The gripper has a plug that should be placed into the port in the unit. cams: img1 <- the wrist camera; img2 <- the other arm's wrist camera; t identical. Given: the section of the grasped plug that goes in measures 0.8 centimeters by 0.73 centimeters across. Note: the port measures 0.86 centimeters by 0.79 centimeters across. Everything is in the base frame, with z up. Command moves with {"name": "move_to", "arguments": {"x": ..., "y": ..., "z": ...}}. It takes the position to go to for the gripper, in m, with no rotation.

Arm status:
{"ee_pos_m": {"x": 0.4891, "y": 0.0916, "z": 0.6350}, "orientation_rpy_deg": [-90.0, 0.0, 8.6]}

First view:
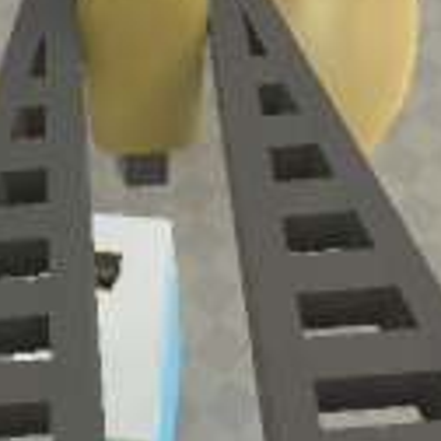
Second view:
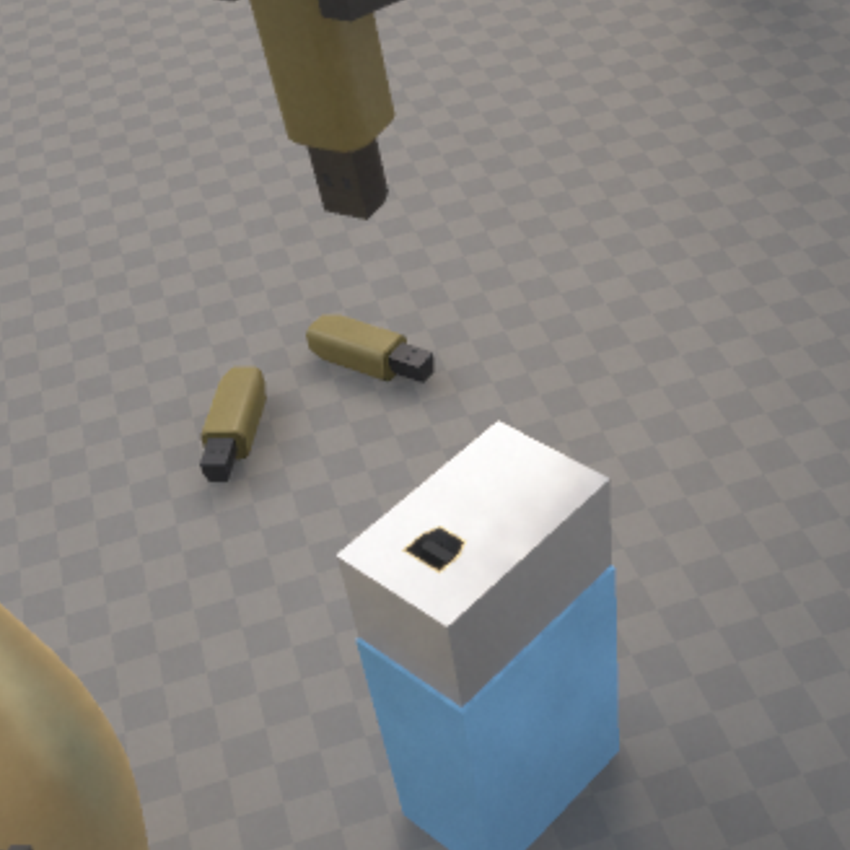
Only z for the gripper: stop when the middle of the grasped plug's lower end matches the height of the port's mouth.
{"name": "move_to", "arguments": {"x": 0.4891, "y": 0.0916, "z": 0.5752}}
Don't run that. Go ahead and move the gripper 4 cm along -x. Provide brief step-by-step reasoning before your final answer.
Now at {"x": 0.4891, "y": 0.0916, "z": 0.6350}
Move by {"x": -0.0400, "y": 0.0000, "z": 0.0000}
x: 0.4891 - 0.0400 = 0.4491
y: 0.0916 + 0.0000 = 0.0916
z: 0.6350 + 0.0000 = 0.6350
=> {"name": "move_to", "arguments": {"x": 0.4491, "y": 0.0916, "z": 0.6350}}
